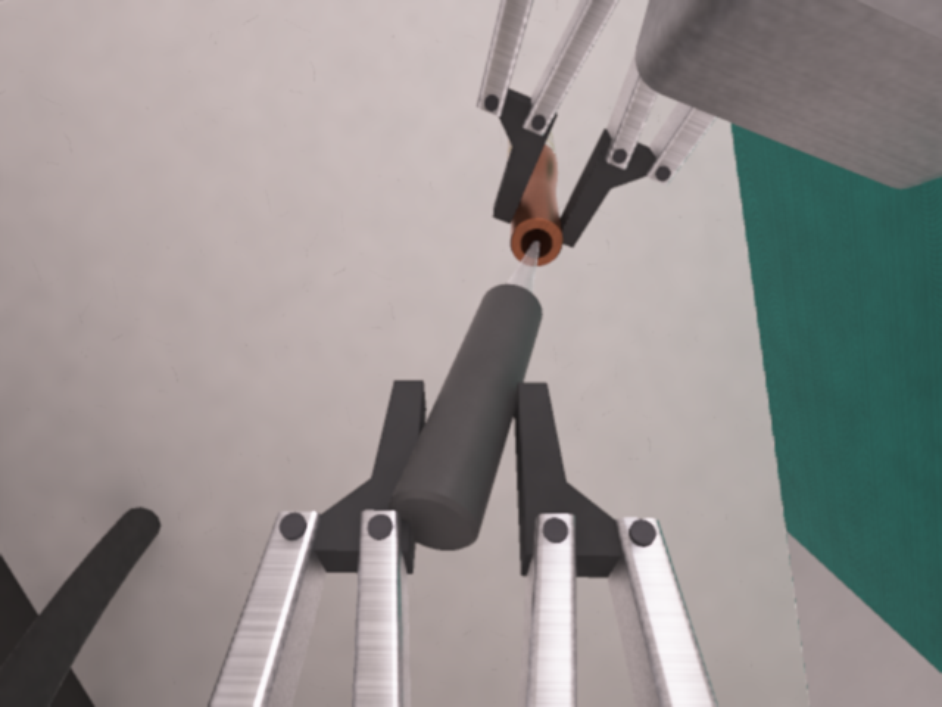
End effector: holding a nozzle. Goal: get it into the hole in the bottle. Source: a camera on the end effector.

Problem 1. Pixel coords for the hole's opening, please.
(536, 243)
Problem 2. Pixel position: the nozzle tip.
(536, 244)
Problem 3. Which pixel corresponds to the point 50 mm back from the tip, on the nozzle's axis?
(502, 335)
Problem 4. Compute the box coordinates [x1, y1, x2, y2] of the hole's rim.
[520, 228, 552, 258]
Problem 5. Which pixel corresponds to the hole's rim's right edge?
(552, 242)
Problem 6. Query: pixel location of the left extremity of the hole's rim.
(520, 245)
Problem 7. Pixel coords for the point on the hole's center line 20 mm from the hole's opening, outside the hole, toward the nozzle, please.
(538, 273)
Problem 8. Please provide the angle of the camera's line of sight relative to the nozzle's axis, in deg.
29 degrees
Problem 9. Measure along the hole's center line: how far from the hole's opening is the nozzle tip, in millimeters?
0.3 mm
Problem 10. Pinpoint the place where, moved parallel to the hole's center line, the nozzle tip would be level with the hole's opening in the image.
(536, 243)
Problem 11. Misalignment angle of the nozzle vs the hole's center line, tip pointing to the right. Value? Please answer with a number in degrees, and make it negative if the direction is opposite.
11
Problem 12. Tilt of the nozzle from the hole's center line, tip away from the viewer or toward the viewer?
toward
